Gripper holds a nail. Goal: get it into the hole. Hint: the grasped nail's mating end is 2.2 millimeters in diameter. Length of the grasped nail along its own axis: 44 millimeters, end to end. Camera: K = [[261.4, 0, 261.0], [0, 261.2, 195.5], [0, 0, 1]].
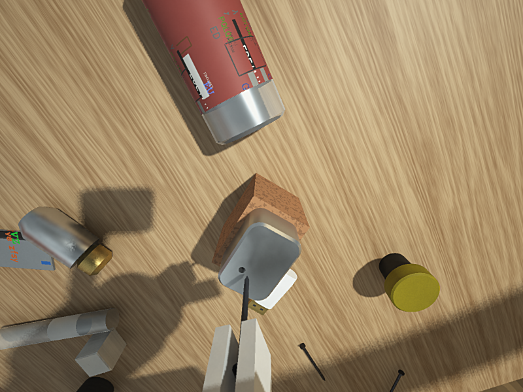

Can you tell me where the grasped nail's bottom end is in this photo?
(247, 276)
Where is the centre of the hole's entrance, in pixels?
(241, 270)
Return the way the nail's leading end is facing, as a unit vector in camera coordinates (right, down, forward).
[-0.01, -0.29, 0.96]
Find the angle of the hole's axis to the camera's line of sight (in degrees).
36
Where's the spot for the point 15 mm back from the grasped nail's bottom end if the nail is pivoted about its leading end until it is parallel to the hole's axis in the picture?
(244, 301)
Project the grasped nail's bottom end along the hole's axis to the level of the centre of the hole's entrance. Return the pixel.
(247, 271)
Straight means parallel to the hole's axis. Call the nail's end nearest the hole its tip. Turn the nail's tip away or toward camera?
toward
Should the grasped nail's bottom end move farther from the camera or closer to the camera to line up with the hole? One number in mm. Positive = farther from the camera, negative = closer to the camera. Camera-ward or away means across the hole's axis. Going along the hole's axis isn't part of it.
0
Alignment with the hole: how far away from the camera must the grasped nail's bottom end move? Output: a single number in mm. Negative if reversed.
0
